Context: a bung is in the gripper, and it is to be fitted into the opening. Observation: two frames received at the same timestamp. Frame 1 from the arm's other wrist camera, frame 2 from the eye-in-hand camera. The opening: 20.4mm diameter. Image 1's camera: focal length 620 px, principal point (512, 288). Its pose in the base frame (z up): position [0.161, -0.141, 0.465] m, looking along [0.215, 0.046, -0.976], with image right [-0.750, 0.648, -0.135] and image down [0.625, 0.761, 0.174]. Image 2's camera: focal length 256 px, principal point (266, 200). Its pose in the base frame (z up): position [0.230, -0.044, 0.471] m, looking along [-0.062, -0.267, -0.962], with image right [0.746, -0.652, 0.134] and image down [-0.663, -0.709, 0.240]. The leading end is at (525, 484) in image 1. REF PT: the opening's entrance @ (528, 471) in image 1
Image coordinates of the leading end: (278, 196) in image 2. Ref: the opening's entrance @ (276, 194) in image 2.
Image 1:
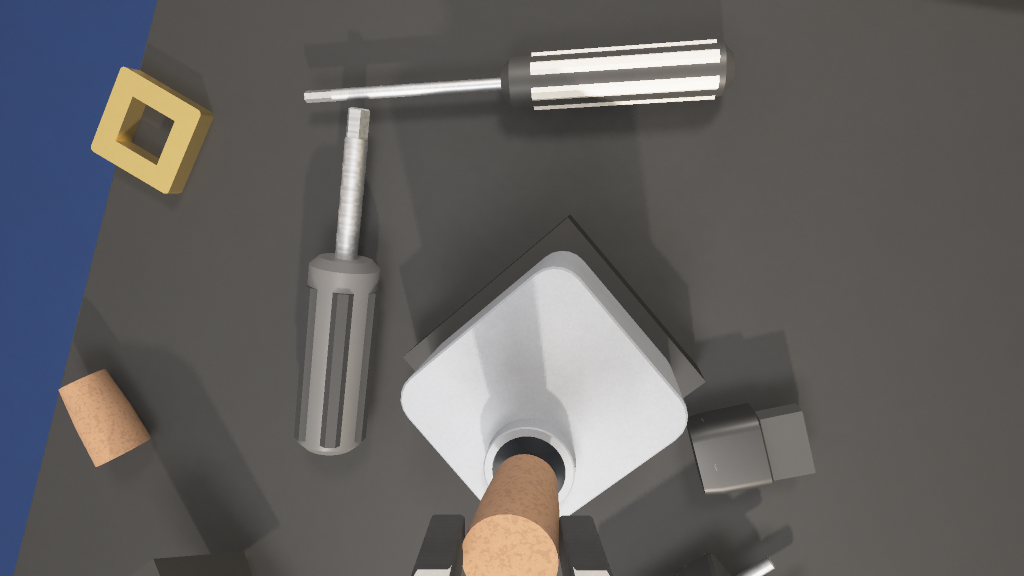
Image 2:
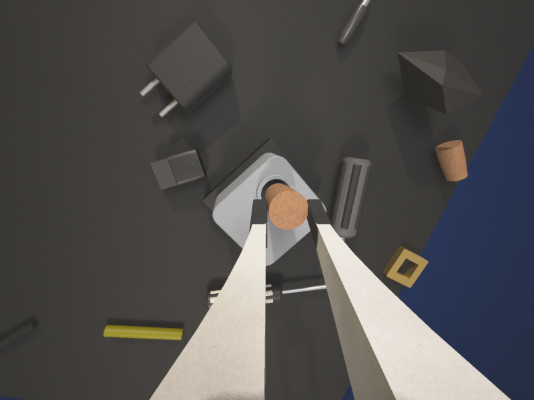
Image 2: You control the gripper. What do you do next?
It's lined up and straight, so guide it straight in.
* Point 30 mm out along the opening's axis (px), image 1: (514, 531)
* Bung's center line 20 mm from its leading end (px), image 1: (516, 525)
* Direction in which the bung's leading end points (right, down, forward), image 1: [0.13, -0.18, 0.98]
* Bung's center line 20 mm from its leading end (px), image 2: (283, 204)
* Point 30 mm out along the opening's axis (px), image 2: (285, 205)
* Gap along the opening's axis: 6.9 mm
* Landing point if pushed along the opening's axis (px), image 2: (276, 193)
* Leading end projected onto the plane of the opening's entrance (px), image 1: (528, 471)

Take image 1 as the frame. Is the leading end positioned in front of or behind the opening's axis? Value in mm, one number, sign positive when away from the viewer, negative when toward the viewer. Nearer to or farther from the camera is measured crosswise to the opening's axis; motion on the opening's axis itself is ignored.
0.2
